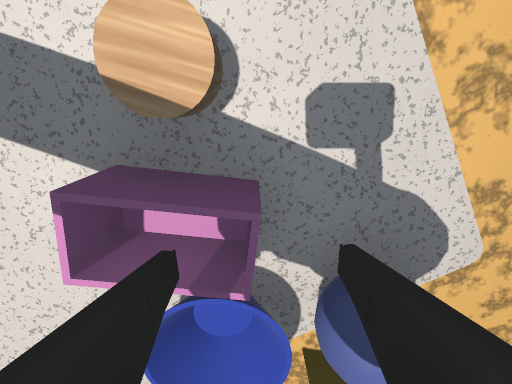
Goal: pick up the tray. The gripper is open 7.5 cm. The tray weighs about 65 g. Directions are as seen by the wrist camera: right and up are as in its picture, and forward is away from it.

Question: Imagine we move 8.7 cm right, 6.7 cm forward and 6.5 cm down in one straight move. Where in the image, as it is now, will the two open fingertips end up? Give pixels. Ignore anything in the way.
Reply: (324, 326) and (426, 322)

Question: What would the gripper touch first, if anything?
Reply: The tray
